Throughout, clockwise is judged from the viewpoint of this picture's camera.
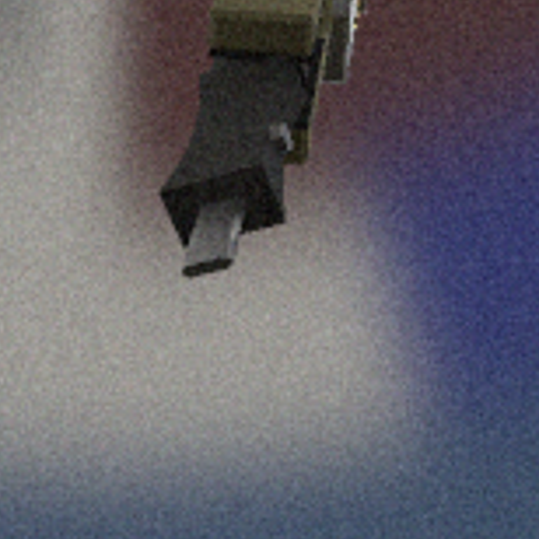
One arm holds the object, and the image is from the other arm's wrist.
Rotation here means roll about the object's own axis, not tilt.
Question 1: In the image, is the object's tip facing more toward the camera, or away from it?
toward

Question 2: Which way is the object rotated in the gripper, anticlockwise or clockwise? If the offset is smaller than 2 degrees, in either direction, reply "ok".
anticlockwise

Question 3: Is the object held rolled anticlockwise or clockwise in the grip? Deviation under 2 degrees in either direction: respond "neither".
anticlockwise
